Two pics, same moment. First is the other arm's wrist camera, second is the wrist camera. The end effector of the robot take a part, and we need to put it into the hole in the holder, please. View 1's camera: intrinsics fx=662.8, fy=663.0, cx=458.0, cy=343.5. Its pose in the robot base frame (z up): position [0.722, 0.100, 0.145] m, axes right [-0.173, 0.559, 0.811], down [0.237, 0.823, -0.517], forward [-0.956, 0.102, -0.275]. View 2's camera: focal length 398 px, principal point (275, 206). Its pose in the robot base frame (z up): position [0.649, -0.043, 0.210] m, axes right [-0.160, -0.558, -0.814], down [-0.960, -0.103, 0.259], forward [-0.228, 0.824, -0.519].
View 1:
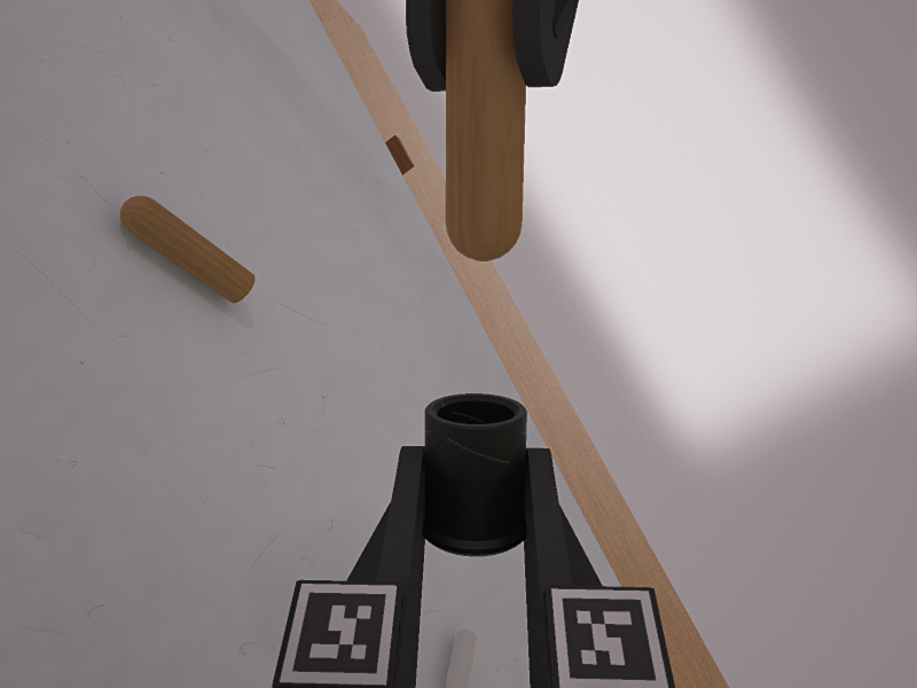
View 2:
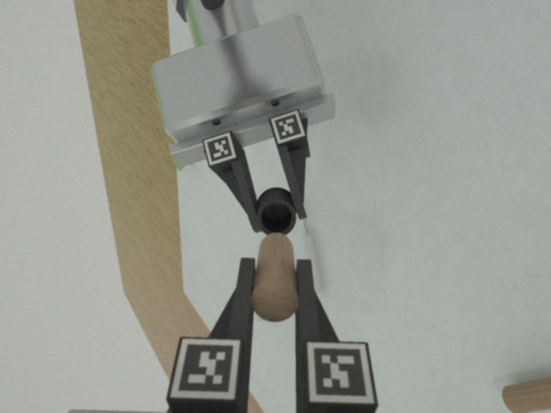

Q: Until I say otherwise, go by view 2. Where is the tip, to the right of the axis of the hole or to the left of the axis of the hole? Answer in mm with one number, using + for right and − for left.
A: 0.2

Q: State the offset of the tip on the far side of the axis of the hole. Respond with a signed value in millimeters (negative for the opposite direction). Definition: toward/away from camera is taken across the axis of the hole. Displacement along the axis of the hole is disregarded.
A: 4.1
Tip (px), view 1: (483, 260)
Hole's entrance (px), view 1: (475, 408)
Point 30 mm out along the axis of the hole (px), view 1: (477, 260)
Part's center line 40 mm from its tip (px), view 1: (486, 40)
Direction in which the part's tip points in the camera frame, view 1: [-0.01, 0.97, 0.25]
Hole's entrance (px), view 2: (276, 218)
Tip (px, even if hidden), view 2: (276, 244)
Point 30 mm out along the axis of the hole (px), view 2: (276, 236)
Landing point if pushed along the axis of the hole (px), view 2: (276, 226)
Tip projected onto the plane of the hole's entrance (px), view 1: (481, 402)

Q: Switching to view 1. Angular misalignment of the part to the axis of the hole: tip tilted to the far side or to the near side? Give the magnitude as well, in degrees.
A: 0 degrees

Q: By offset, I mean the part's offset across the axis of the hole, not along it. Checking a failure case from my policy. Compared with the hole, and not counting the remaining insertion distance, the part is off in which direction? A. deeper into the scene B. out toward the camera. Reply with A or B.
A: A

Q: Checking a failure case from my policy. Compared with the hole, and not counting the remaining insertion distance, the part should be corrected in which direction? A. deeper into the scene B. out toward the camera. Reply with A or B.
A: B

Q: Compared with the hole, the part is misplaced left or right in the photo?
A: Right
